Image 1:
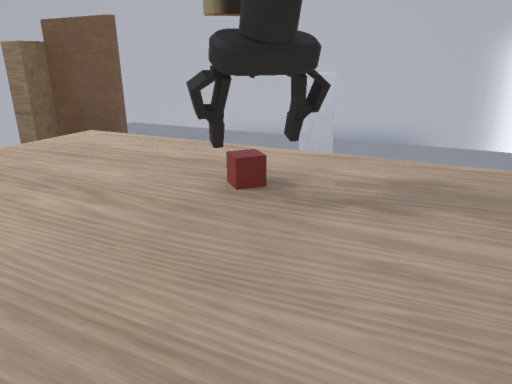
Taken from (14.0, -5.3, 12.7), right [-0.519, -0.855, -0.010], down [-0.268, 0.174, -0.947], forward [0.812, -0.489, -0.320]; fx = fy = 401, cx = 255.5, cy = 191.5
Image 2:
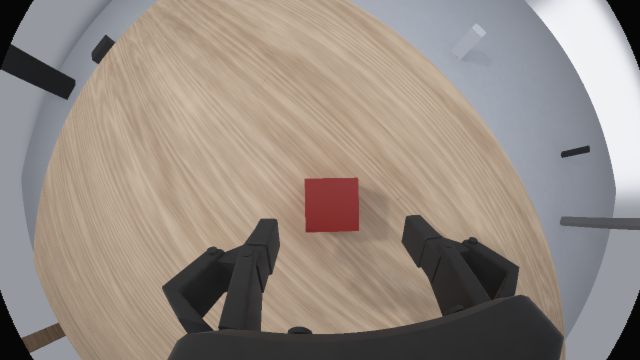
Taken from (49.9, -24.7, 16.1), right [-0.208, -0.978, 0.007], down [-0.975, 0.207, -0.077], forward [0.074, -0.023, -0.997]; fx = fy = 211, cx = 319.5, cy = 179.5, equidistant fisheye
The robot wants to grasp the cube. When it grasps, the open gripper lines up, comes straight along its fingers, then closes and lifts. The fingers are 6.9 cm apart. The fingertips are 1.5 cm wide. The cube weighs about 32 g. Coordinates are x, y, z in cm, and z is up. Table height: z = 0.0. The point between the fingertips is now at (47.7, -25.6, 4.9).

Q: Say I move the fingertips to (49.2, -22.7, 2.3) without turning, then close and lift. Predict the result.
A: A finger hits the cube on the way in.

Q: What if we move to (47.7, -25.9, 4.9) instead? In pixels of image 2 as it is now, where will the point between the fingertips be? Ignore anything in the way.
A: (349, 231)
